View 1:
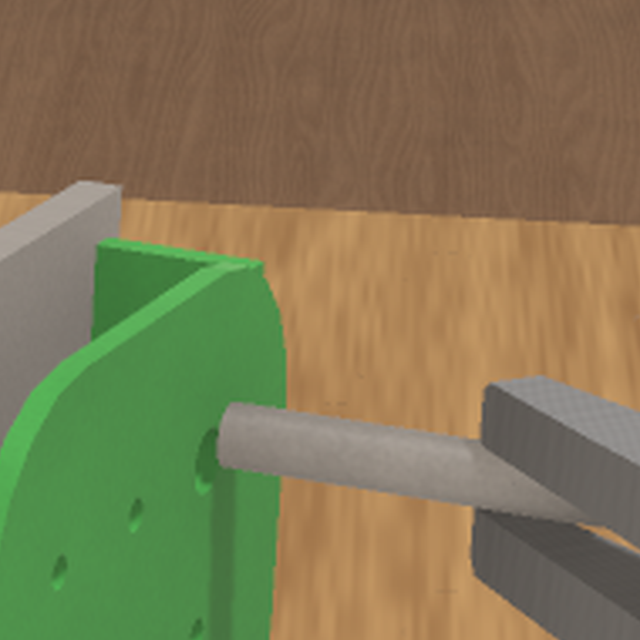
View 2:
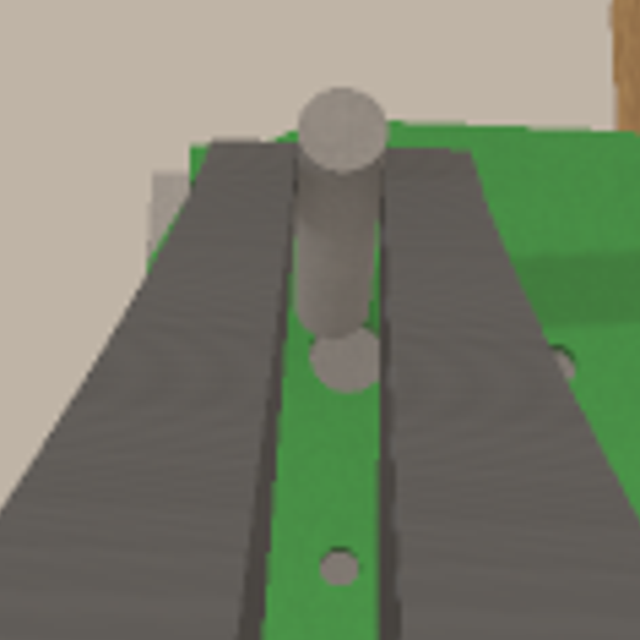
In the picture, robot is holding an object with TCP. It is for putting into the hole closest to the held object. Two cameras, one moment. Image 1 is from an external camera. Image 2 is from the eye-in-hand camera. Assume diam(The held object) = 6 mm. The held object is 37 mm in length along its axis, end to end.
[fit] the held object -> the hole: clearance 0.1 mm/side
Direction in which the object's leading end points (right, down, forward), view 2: [-0.01, 0.38, 0.93]

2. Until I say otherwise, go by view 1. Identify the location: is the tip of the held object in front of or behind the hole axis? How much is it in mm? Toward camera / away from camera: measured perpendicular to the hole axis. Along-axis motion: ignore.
3.3 mm behind
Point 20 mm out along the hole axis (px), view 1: (419,498)
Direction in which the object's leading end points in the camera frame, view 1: [-0.90, -0.18, 0.40]
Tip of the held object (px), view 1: (228,434)
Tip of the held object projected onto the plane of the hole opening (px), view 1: (225,433)
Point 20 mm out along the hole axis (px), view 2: (353,284)
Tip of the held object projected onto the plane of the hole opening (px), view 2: (332,304)
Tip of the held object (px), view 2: (332,303)

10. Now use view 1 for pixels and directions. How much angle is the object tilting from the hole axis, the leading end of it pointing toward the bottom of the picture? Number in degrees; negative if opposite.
+1
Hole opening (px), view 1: (207,461)
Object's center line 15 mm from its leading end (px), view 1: (388,459)
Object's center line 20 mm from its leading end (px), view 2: (337,216)
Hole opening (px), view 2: (348,354)

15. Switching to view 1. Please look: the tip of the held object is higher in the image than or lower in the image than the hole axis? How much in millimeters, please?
2.7 mm higher

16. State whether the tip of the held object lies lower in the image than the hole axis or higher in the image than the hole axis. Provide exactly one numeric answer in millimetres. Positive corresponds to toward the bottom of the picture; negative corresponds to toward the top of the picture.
-2.7

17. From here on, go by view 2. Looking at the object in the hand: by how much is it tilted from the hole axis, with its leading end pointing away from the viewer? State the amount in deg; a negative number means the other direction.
-3

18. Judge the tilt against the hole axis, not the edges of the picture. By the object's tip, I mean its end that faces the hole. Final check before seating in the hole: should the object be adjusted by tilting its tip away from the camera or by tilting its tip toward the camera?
It should be adjusted by tilting its tip 3° away from the camera.
